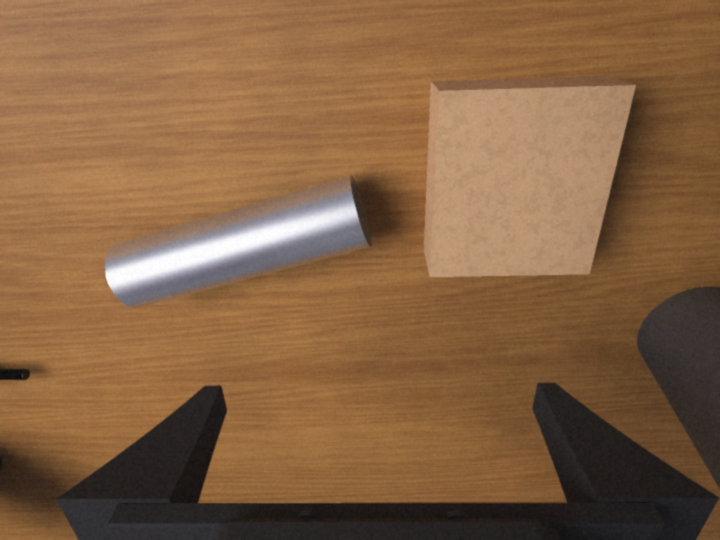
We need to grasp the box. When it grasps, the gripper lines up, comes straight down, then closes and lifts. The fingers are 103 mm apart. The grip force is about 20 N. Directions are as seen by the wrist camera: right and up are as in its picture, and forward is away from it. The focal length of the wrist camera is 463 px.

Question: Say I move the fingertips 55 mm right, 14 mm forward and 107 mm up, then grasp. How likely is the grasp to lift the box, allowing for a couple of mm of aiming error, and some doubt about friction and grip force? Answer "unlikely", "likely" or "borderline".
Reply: likely

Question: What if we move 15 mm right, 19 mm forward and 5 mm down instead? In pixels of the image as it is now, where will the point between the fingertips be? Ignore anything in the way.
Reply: [417, 397]

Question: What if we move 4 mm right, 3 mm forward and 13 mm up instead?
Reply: [389, 356]

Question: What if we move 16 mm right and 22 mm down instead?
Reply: [427, 461]

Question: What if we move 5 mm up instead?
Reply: [378, 381]

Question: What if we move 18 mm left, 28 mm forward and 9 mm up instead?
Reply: [328, 353]

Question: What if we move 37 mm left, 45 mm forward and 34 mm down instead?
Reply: [288, 445]

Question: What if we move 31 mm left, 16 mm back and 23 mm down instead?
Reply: [277, 487]
